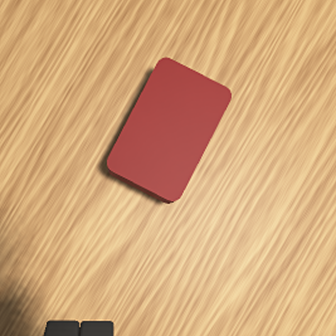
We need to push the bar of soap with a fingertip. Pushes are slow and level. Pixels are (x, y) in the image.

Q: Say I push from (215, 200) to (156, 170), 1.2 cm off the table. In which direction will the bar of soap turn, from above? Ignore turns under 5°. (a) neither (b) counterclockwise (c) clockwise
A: c

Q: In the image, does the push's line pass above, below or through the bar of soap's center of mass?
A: Below it

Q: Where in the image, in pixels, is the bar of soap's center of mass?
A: (167, 133)

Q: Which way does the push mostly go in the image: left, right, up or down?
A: left
